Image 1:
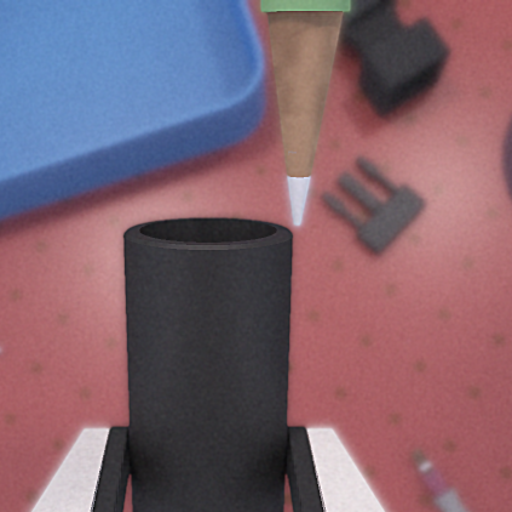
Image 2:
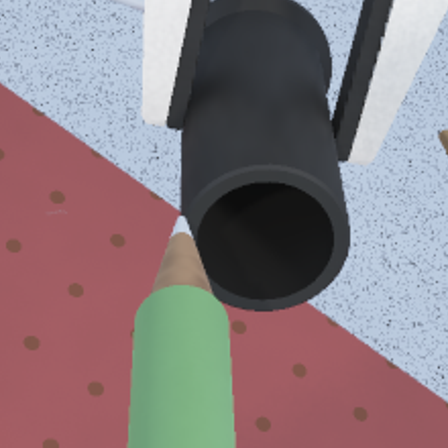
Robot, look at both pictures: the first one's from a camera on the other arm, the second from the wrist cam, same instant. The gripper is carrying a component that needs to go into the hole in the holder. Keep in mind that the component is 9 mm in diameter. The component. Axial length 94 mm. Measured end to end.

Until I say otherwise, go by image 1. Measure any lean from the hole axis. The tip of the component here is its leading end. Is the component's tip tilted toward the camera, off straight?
No.
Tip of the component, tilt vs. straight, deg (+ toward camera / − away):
-3°
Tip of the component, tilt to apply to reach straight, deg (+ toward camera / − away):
3°
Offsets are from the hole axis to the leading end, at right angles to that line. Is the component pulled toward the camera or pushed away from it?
pulled
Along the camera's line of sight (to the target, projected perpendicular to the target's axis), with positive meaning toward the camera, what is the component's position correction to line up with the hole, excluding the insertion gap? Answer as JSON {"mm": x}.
{"mm": -0.8}
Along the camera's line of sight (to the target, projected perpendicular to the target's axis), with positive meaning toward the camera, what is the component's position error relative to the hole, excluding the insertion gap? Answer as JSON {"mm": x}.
{"mm": 0.8}
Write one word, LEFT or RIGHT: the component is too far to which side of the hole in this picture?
RIGHT
